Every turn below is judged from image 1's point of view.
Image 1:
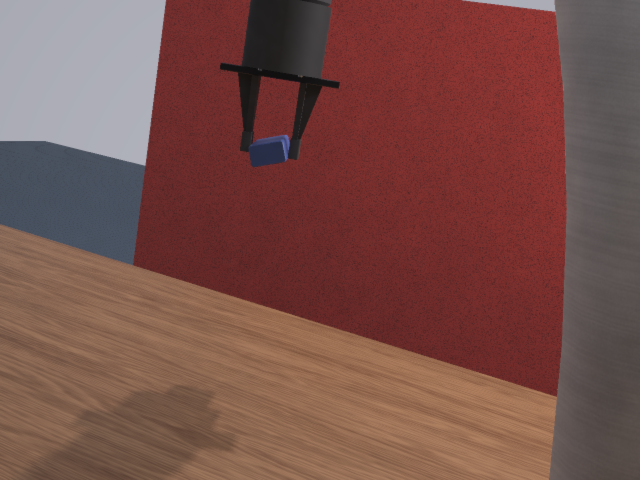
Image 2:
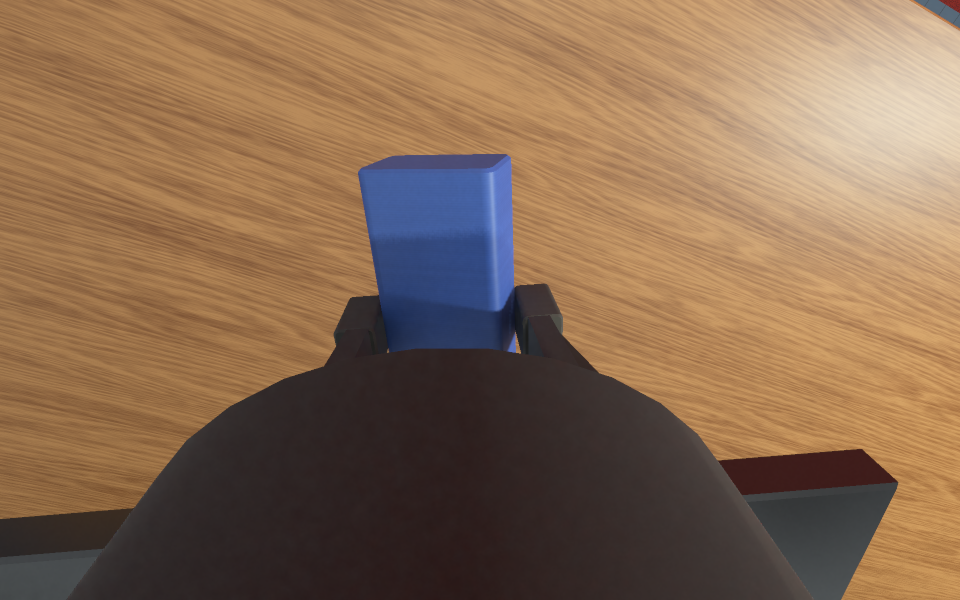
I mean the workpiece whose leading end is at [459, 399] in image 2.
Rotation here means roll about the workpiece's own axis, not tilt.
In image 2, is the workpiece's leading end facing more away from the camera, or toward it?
Away
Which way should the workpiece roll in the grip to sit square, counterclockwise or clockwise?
Clockwise
